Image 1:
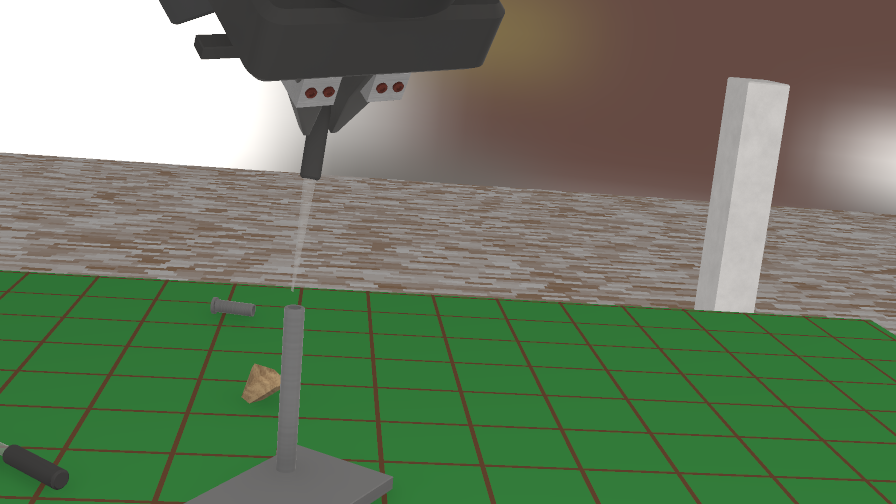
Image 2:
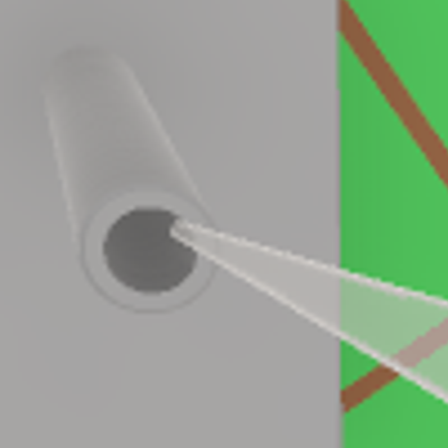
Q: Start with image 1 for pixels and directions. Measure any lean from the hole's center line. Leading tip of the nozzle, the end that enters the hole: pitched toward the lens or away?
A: Toward the lens
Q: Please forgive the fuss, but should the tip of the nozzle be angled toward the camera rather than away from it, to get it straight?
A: No
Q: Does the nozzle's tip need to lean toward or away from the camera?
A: It needs to lean away from the camera.
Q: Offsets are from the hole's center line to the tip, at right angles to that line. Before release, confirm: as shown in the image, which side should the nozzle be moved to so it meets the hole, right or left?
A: Right
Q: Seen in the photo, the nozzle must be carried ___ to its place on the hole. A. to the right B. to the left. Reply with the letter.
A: A
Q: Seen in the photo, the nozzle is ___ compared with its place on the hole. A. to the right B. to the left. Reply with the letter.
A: B
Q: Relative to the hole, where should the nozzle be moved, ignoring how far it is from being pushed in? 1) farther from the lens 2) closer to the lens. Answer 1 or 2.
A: 2
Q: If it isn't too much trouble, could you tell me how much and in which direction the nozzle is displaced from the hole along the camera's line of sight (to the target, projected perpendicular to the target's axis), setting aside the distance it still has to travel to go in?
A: 2.7 mm away from the camera
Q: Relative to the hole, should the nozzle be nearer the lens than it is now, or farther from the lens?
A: Nearer
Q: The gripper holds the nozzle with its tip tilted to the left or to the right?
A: The tip is tilted to the left.
